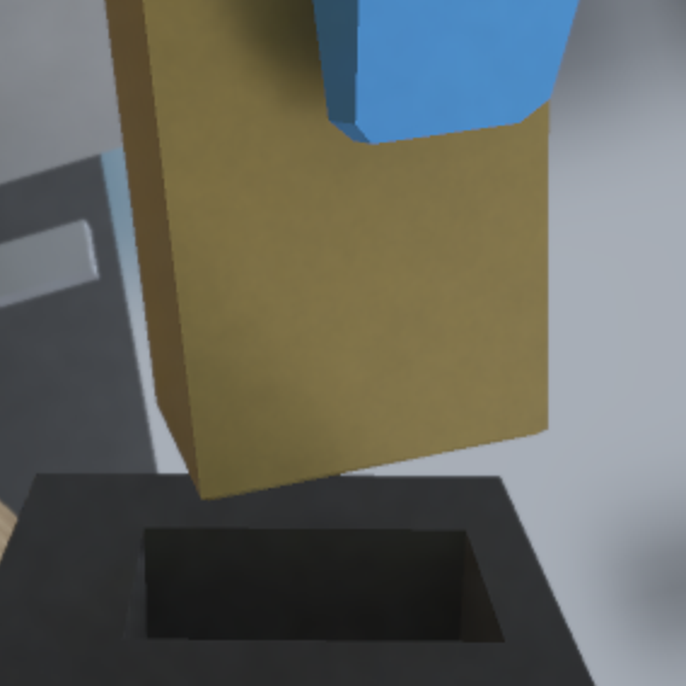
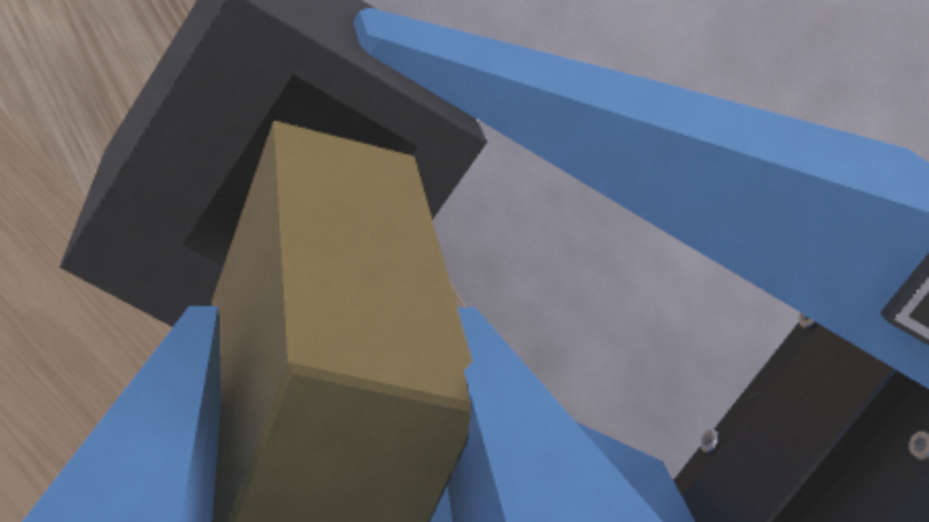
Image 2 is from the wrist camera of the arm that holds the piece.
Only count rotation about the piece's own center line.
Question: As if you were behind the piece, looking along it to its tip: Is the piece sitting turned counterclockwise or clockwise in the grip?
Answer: clockwise
